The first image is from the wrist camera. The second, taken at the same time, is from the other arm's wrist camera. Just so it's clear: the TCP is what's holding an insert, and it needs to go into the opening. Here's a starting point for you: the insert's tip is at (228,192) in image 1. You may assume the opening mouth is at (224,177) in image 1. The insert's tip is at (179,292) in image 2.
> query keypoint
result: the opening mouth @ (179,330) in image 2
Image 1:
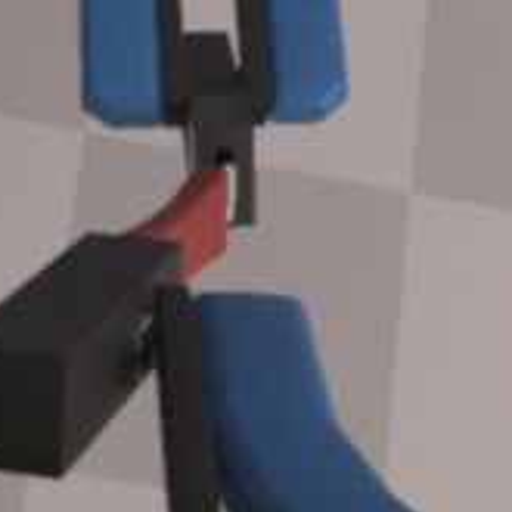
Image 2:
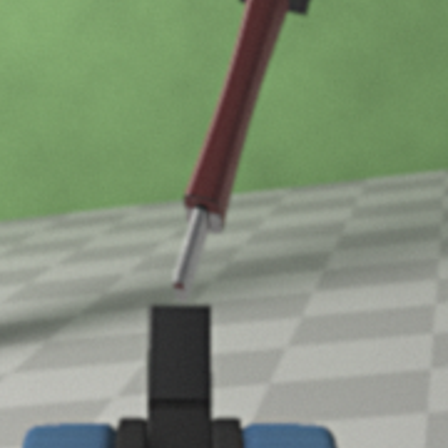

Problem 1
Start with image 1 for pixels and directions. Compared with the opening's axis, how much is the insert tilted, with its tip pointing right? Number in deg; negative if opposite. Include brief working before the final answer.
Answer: Tip at (228,192)
50 mm back along its center line: (54,362)
If it were straight, that would be at (289,485)
The difference has a component of 204.1 px left
At about 16.67 px/mm, that's 204.1 / 16.67 = 12.2 mm
Its back end leans asin(12.2 / 50) = 14° that way, so its tip points right
Final answer: 14
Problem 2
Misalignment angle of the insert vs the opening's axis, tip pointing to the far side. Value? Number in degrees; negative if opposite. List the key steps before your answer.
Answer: Tip at (228,192)
50 mm back along its center line: (54,362)
If it were straight, that would be at (289,485)
The difference has a component of 147.5 px to the near side
At about 15.17 px/mm, that's 147.5 / 15.17 = 9.7 mm
Its back end leans asin(9.7 / 50) = 11° that way, so its tip points to the far side
Final answer: 11
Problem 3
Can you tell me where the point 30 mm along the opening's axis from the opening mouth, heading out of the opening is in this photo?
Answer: (254,321)
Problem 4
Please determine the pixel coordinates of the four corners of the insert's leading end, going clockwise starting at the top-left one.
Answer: (223,163), (235,164), (232,221), (220,220)
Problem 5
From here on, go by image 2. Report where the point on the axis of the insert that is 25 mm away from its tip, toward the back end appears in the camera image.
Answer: (253,49)
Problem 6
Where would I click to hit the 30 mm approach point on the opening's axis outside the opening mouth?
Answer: (179,51)
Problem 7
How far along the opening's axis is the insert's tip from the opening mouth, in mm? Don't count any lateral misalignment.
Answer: 3.7 mm
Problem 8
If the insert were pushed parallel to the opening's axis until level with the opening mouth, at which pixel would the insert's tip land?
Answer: (179,330)
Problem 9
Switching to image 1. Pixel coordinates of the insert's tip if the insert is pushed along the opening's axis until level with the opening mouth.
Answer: (224,177)
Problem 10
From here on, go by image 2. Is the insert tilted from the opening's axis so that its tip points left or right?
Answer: Left
